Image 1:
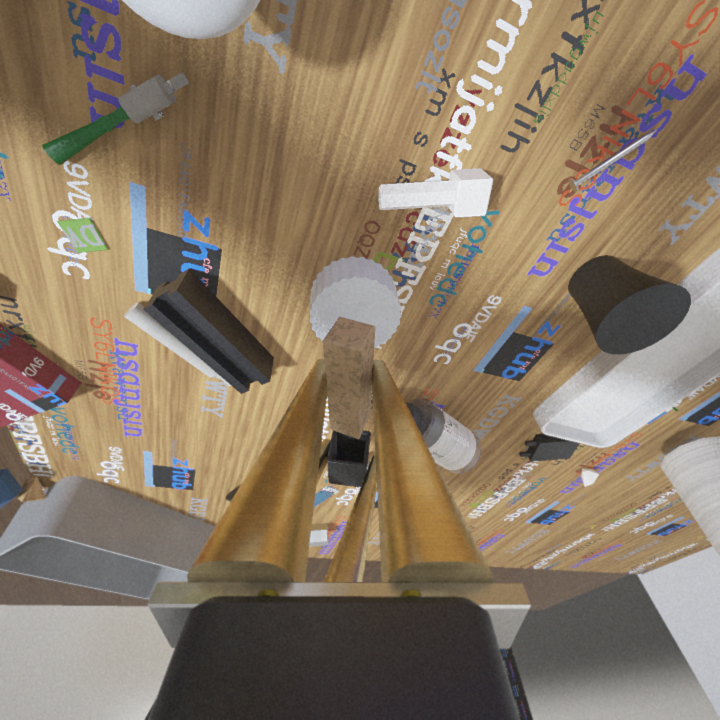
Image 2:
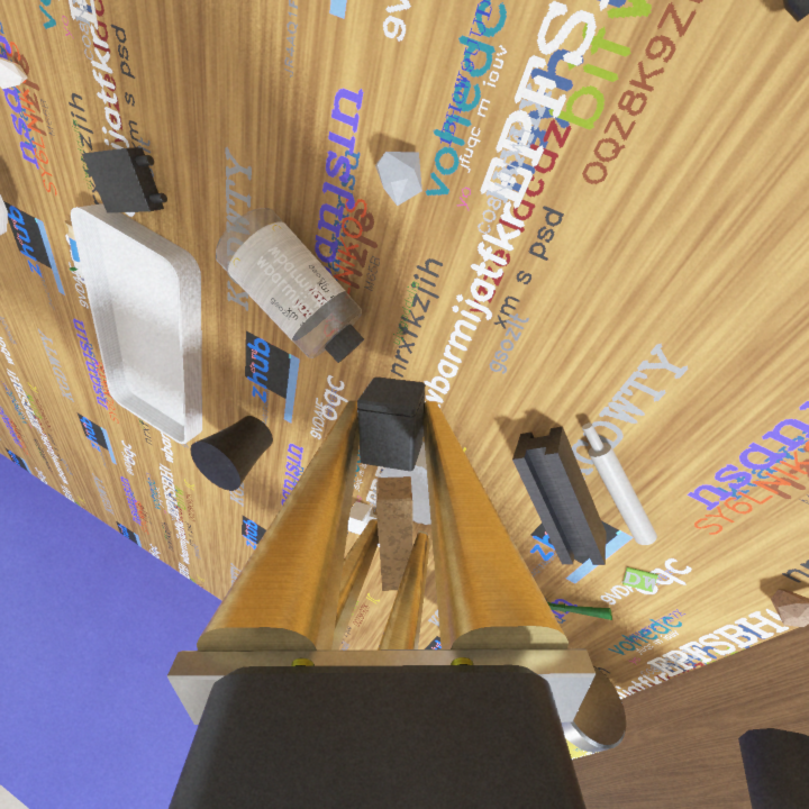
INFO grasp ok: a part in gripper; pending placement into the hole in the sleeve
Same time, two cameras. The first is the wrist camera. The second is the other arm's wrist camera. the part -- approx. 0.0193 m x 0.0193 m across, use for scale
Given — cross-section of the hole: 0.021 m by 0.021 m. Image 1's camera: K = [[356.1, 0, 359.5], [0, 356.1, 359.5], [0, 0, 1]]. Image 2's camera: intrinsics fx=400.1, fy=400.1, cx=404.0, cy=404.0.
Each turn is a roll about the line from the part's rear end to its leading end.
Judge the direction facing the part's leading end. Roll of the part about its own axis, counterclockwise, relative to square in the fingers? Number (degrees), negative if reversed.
+22
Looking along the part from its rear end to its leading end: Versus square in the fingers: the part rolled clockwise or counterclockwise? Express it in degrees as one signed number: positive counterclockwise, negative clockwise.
-22
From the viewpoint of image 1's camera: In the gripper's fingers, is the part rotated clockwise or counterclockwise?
Clockwise
